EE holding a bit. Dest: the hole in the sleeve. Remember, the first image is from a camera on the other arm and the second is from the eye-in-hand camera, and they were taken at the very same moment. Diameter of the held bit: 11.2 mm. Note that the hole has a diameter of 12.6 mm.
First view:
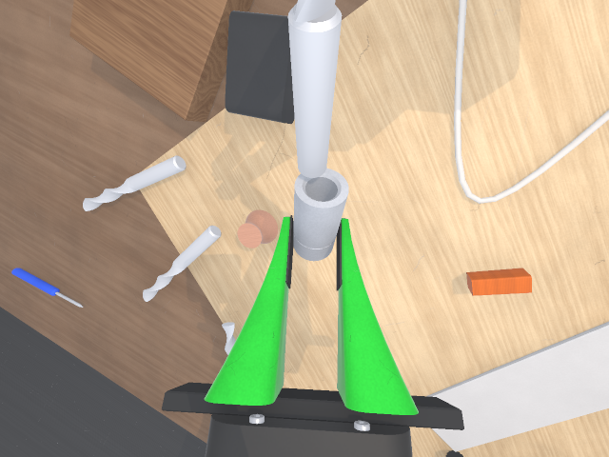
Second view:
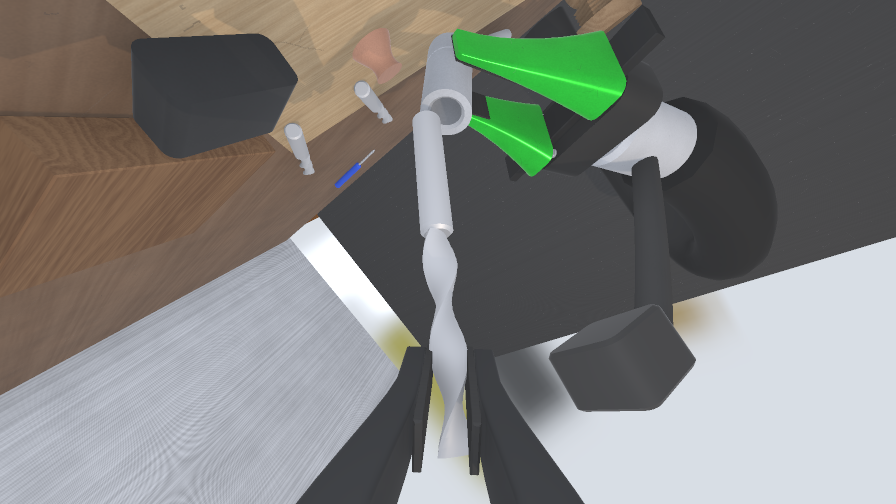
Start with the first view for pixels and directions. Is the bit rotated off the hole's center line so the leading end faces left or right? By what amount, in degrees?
right, 3°
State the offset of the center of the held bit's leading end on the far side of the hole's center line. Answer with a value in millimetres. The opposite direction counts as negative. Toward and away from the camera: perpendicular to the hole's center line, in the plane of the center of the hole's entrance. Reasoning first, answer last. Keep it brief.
The first view: leading end at (312, 167), hole at (321, 186)
The second view: leading end at (426, 119), hole at (446, 113)
Let g be the gap along the axis, d the offset away from the first view's camera, and s the offset to the right in the first view
s ≈ -4.6 mm
In the first view it looks 6.6 mm out along the axis: 0.69 g + 0.72 d + 0.02 s = 6.6
In the second view it looks 2.9 mm out along the axis: 0.58 g - 0.34 d - 0.74 s = 2.9
Solving: g = 2.9 mm, d = 6.5 mm
Answer: 6.5
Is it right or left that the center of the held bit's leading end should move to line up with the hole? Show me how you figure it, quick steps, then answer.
Leading end at (312, 167), hole at (321, 186)
Gap along the axis ≈ 3.0 mm
Pushed straight in, it lands at (311, 173)
Its miss has a component of 11.7 px left
Scale that way ≈ 2.56 px/mm
Offset = 11.7 / 2.56 = 4.6 mm
Answer: right
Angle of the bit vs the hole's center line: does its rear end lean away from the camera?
no
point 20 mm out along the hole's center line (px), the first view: (328, 143)
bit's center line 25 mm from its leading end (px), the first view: (313, 116)
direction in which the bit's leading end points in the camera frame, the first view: [0.02, 0.40, 0.92]
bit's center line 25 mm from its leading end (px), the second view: (431, 169)
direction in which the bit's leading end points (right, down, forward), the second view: [-0.10, -0.91, 0.40]
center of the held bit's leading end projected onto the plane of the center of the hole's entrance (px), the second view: (426, 115)
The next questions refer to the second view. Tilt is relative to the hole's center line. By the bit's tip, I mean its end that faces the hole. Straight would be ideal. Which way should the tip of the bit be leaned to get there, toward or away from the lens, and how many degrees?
Away from the lens, 6°
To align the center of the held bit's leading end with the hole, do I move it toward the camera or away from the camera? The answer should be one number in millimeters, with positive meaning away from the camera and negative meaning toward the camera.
-1.8
